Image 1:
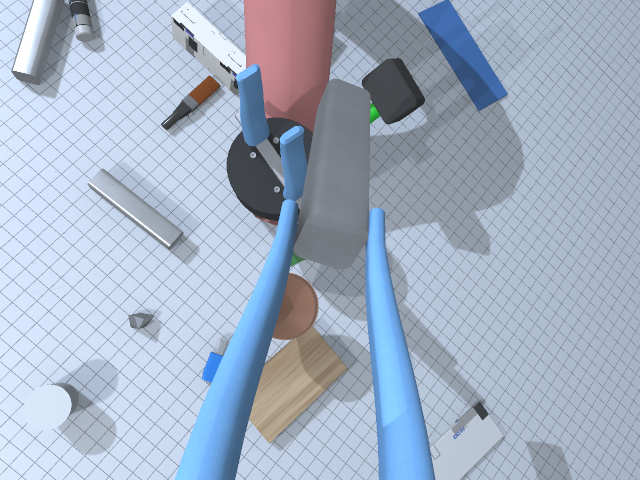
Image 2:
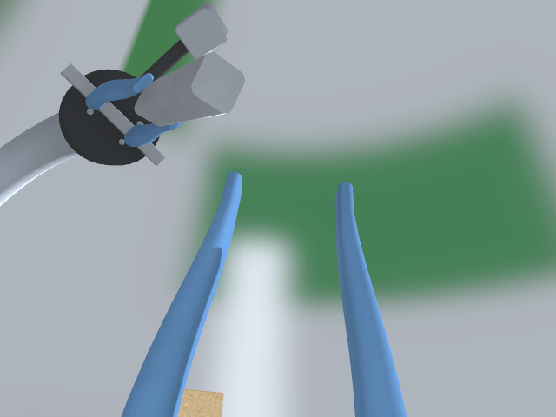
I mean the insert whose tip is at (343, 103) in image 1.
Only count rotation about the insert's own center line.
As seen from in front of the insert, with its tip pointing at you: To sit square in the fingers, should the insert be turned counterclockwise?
no
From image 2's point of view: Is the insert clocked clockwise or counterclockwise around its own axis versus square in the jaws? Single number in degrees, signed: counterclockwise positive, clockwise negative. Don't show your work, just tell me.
17
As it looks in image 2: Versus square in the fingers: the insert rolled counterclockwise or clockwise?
counterclockwise
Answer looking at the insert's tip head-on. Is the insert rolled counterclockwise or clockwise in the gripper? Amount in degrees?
counterclockwise, 17 degrees
